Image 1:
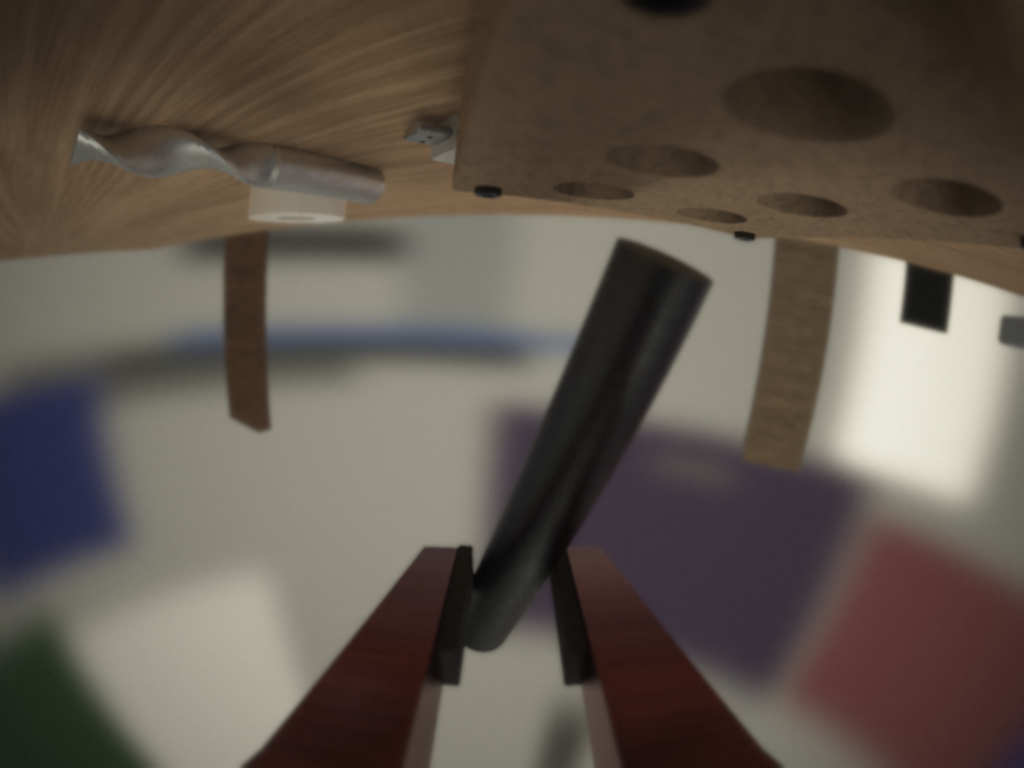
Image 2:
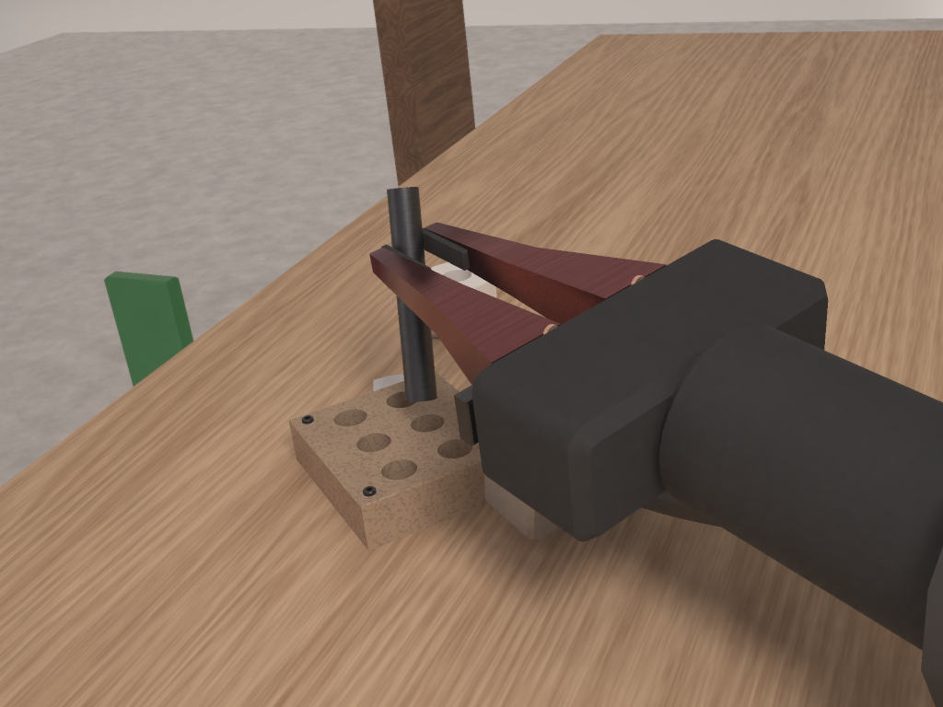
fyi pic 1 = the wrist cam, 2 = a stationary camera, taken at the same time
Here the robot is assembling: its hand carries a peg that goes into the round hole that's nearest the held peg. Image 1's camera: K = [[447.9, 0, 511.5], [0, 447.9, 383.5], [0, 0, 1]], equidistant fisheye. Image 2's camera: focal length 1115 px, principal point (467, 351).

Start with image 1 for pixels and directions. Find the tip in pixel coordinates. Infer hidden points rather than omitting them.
(665, 259)
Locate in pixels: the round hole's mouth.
(662, 162)
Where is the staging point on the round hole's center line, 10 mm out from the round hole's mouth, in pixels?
(656, 255)
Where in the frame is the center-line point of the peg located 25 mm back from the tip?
(578, 446)
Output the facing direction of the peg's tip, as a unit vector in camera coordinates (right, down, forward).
[0.30, -0.82, -0.48]
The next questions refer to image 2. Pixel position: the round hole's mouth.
(427, 423)
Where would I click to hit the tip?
(421, 399)
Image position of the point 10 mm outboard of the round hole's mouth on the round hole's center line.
(424, 398)
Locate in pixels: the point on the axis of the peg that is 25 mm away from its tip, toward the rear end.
(415, 328)
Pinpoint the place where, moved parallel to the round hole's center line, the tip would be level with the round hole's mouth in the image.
(425, 424)
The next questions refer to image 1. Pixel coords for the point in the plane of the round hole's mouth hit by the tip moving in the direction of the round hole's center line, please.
(672, 164)
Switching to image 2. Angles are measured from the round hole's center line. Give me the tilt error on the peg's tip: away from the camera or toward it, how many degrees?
Toward the camera, 21°
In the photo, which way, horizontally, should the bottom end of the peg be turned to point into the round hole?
Right
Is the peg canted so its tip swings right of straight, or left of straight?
Left
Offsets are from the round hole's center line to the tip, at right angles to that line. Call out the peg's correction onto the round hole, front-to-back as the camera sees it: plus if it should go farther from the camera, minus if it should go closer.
+1 mm
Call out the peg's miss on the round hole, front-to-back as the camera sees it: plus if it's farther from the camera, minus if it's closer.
-1 mm
